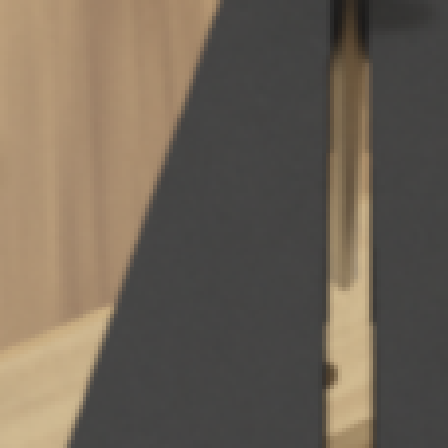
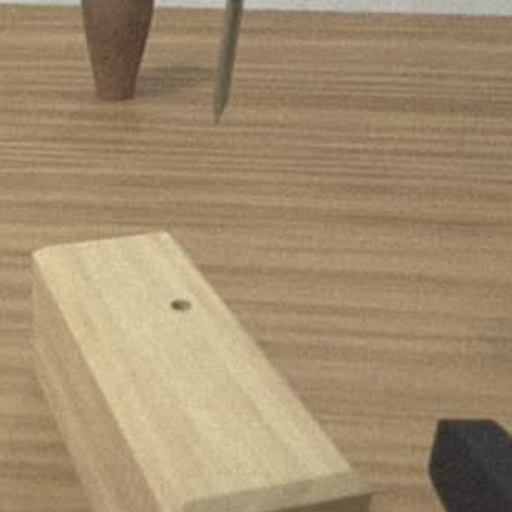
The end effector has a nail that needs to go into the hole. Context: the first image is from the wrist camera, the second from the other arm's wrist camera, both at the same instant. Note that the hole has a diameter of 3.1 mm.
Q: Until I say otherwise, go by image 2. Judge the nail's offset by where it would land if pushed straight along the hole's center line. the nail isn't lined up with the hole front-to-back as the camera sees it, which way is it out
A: back, away from the camera

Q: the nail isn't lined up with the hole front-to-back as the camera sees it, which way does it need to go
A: forward, toward the camera

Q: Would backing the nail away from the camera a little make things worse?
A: Yes

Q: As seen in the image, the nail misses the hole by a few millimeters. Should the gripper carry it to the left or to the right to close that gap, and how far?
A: To the left, 2.4 mm

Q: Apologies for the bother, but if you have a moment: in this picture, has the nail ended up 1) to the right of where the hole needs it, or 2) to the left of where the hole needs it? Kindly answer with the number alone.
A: 1

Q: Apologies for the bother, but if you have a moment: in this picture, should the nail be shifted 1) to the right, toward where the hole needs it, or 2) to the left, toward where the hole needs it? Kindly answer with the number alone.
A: 2

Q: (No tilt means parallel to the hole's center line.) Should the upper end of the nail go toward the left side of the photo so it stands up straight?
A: Yes
